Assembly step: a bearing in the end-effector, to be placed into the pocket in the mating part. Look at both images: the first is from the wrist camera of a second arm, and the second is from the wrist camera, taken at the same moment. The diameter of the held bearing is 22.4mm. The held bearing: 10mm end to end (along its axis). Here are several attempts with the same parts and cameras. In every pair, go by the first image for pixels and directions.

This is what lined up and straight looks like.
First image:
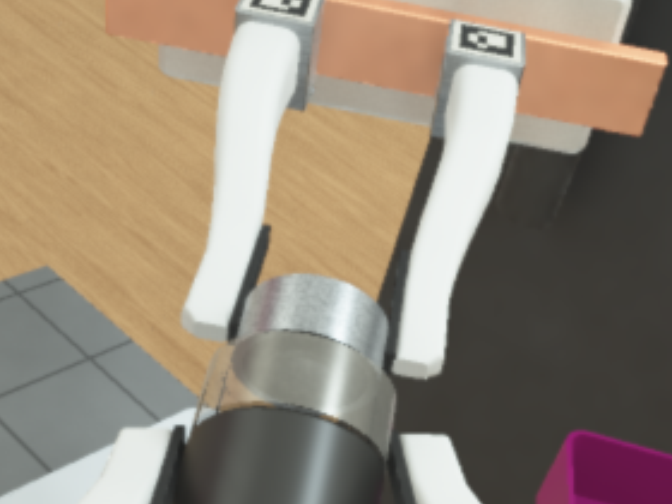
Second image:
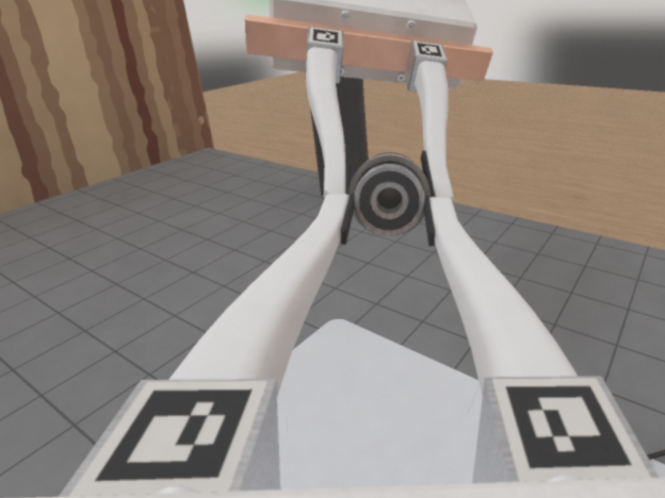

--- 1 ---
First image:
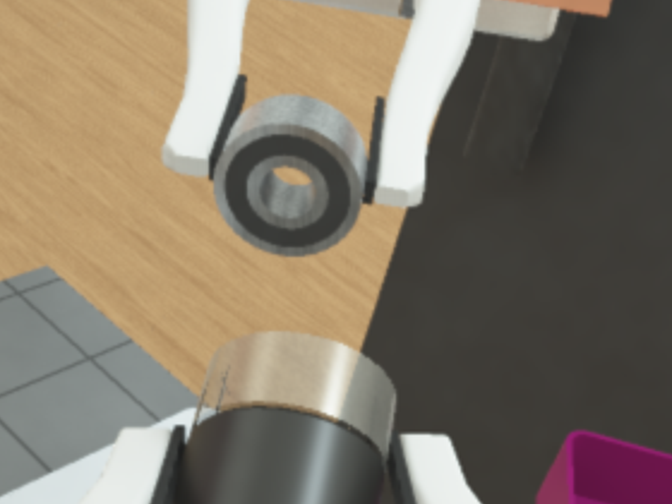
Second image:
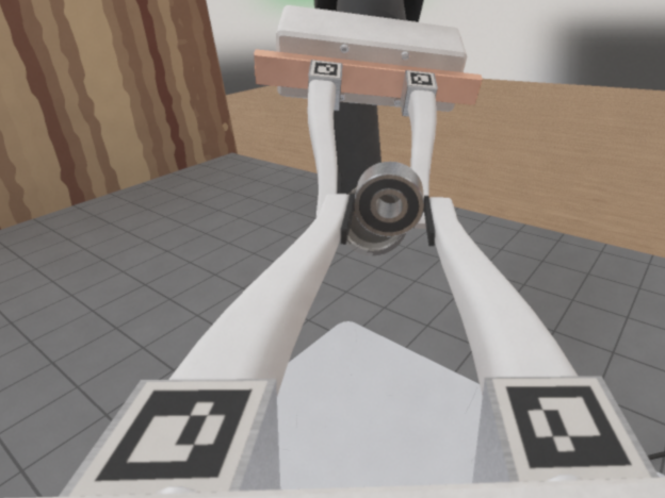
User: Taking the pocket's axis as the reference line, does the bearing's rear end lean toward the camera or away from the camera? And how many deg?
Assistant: Away, 18°
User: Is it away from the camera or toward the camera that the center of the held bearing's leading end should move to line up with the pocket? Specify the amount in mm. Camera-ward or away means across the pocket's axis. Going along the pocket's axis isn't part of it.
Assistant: Away, 14 mm
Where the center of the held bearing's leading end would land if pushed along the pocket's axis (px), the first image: (253, 323)
